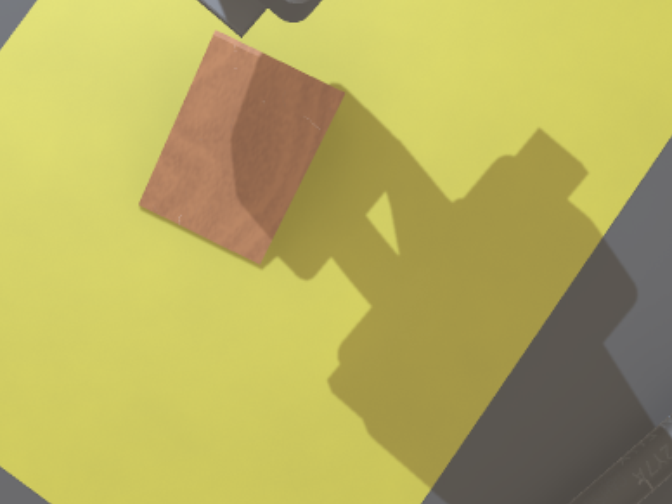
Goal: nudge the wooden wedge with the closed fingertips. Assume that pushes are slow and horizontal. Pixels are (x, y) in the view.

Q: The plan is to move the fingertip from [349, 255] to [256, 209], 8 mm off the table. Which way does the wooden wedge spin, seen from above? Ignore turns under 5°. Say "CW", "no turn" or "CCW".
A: CW

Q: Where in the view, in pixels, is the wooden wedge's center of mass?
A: [249, 129]
